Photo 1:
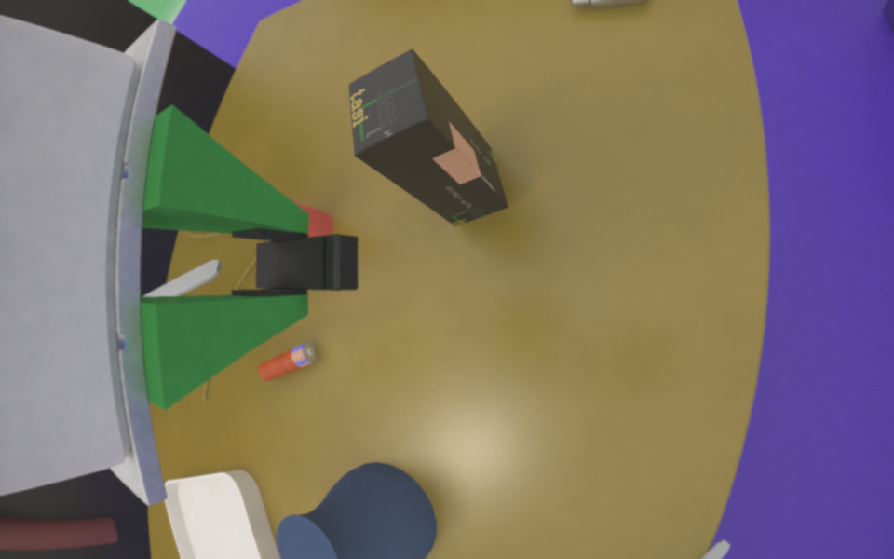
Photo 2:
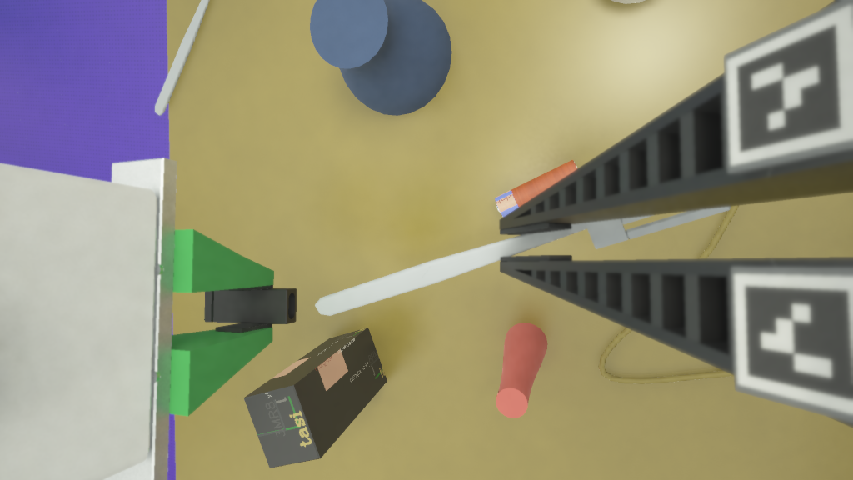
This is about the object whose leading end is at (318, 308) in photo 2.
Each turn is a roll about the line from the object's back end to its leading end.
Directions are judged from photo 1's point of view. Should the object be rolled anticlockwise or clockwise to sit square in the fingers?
anticlockwise
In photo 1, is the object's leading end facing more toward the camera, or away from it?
toward
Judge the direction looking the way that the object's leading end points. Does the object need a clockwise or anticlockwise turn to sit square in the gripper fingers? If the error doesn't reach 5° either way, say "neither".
clockwise
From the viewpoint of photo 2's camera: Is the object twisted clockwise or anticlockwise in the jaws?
anticlockwise
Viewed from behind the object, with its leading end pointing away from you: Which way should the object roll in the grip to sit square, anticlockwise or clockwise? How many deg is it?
29° clockwise
